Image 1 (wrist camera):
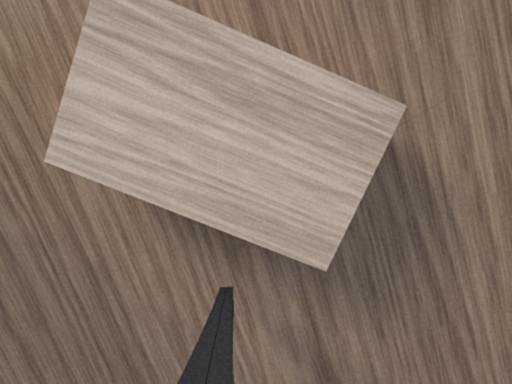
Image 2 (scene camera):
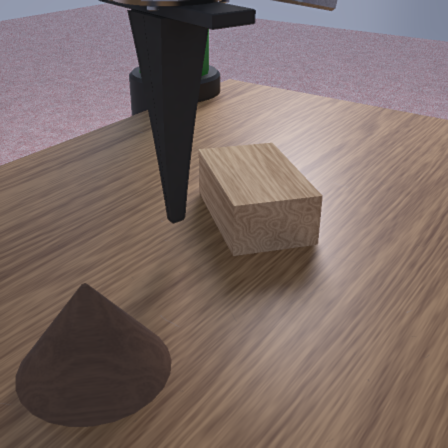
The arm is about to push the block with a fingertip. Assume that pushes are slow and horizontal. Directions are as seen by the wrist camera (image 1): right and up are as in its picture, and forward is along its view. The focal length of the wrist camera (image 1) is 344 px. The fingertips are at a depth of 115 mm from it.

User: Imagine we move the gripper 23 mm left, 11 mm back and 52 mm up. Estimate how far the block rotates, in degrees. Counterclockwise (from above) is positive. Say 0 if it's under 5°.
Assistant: -23
